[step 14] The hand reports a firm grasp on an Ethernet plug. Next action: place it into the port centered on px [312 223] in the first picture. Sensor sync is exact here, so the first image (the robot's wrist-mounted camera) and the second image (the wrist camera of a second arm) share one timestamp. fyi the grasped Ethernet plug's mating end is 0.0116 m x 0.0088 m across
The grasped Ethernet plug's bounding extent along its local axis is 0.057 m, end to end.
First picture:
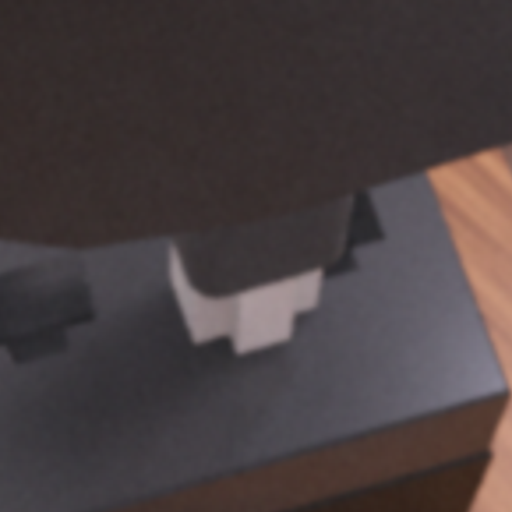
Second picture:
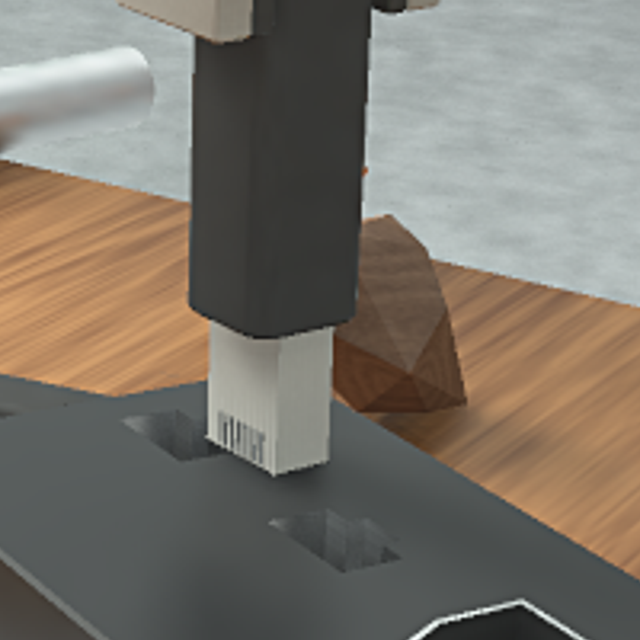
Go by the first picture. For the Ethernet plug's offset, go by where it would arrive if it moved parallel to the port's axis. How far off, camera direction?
7.6 mm too close to the camera.
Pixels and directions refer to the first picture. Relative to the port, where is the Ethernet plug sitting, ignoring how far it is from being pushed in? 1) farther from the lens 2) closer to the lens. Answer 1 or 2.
2
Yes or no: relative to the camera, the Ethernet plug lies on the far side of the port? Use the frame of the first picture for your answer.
No
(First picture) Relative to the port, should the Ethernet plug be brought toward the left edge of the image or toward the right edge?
It should be brought toward the right edge.
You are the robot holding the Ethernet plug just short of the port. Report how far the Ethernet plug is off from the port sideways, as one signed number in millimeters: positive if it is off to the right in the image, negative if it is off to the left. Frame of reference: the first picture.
-6.2 mm
